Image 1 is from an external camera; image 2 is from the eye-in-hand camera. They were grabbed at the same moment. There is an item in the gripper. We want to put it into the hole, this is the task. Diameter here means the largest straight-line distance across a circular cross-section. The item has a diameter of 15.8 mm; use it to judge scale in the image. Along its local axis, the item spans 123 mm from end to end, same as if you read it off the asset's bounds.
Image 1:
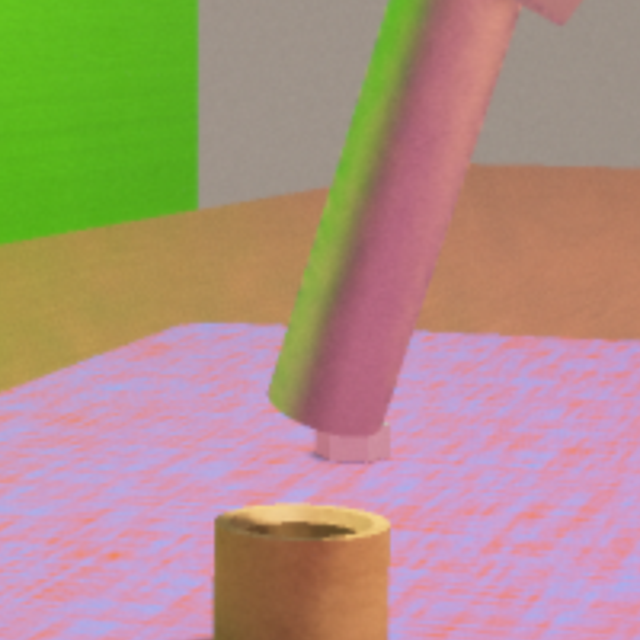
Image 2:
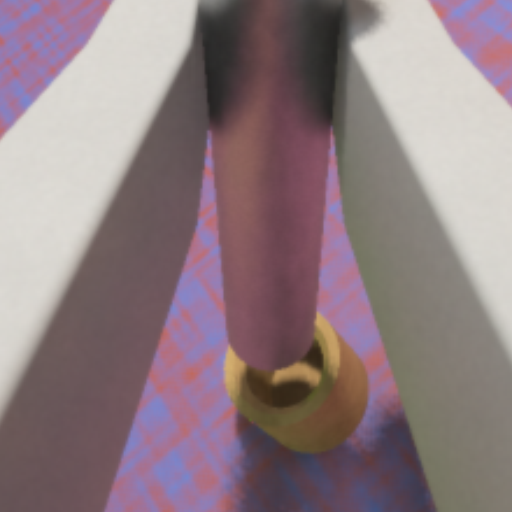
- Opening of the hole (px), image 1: [301, 522]
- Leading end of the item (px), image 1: [324, 408]
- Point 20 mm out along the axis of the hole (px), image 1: [302, 377]
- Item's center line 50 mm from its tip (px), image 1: [436, 60]
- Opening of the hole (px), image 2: [280, 362]
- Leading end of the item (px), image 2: [270, 327]
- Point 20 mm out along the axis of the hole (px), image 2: [241, 326]
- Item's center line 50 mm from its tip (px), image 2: [270, 174]
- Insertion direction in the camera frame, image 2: [0.36, 0.56, 0.75]
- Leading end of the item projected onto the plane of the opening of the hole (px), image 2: [300, 356]
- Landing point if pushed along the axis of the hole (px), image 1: [323, 526]
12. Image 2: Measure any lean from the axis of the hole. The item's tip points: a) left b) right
a
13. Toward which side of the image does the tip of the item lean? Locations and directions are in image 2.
Left
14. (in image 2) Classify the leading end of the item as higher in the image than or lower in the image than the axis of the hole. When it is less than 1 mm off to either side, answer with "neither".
neither
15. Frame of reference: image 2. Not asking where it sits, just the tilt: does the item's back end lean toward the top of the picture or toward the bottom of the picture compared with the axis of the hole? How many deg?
Up, 3.3°
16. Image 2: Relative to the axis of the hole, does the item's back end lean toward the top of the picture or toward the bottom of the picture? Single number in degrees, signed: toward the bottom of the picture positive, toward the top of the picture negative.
-3.3
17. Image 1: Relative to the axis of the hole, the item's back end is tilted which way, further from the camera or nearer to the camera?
Nearer
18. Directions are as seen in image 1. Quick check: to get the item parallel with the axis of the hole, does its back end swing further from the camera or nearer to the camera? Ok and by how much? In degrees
Further, 14.4°
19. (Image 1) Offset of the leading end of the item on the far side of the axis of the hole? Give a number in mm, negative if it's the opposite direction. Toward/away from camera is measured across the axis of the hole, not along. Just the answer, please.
-2.8
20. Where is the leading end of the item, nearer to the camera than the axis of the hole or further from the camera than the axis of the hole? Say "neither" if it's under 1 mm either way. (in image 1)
Nearer
